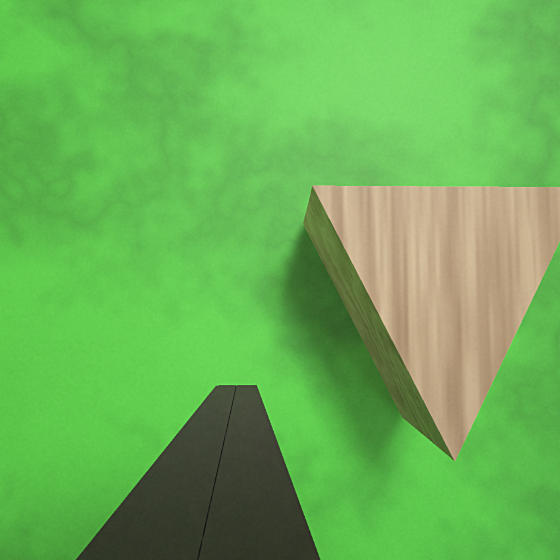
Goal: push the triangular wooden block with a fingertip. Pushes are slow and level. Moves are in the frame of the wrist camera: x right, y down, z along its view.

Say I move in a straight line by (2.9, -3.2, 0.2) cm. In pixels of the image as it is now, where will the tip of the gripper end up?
(361, 257)

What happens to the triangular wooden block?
It slides, and turns clockwise by about 15° (seen from above).
